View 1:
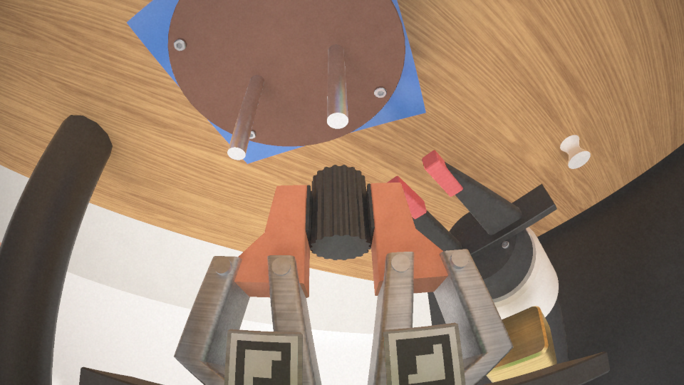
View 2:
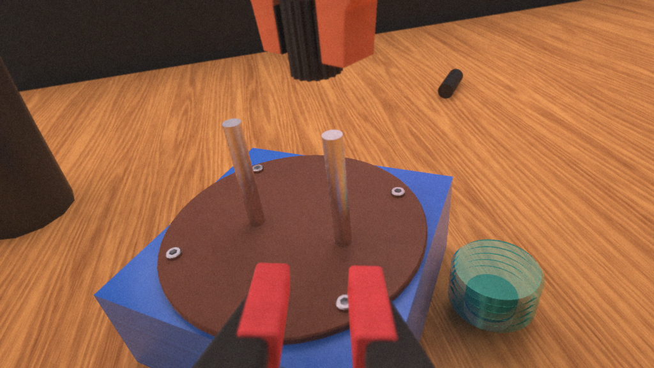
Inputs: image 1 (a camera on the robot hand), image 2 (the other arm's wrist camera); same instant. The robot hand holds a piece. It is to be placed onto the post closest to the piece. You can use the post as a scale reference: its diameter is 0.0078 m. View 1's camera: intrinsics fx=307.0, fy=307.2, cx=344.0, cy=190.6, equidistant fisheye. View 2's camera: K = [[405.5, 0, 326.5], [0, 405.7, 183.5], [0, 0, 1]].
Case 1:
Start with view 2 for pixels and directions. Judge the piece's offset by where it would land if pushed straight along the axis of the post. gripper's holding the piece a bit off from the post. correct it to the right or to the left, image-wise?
to the right
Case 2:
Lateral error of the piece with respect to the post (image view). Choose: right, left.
Left
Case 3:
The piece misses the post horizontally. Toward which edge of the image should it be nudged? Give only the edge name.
right
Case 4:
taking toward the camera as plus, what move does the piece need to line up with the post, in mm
-2 mm
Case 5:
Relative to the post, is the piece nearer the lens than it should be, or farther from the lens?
Nearer
